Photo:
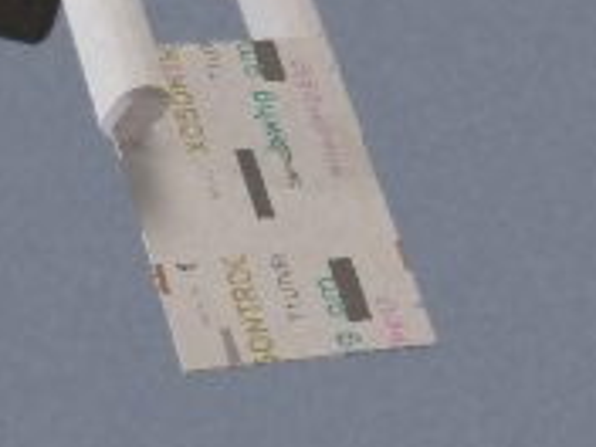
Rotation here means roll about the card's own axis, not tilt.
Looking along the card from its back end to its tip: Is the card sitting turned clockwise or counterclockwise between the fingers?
Clockwise

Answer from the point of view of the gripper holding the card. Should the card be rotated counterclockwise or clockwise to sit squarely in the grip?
Counterclockwise
